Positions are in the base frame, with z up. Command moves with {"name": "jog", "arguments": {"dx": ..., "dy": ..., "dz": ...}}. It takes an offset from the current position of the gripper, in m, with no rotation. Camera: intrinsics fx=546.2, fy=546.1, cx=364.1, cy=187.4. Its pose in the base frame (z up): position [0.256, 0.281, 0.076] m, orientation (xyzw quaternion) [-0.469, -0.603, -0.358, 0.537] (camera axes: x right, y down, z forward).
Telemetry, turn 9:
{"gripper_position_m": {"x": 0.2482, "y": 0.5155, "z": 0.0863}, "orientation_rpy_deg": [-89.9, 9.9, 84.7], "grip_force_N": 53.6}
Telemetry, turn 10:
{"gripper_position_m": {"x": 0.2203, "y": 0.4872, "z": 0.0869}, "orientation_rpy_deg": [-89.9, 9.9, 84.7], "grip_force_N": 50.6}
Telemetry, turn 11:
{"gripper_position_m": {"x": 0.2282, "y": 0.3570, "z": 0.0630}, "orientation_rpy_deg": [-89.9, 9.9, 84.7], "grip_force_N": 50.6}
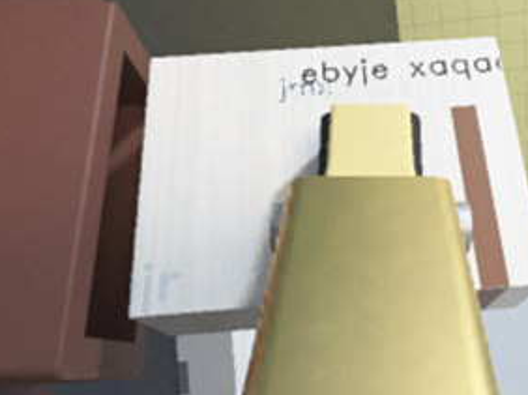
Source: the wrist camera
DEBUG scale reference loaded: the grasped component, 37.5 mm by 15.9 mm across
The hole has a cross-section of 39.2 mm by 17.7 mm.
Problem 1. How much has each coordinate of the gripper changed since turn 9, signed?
{"x": -0.0200, "y": -0.1585, "z": -0.0233}
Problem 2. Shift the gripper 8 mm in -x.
{"name": "jog", "arguments": {"dx": -0.0080, "dy": 0.0000, "dz": 0.0000}}
